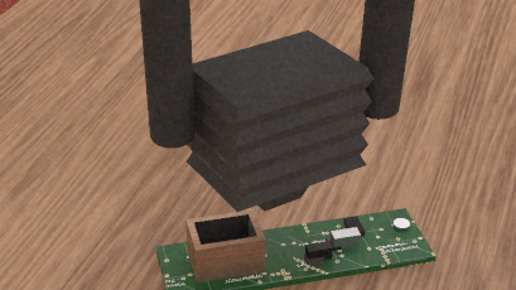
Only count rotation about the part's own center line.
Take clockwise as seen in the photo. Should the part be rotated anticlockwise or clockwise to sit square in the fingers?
Clockwise

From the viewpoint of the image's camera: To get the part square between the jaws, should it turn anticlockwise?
No

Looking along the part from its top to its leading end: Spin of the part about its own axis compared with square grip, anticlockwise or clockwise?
Anticlockwise

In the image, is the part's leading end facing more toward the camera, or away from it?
Away

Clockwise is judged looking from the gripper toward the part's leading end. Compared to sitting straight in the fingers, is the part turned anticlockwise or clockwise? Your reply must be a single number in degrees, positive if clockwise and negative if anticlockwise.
-17
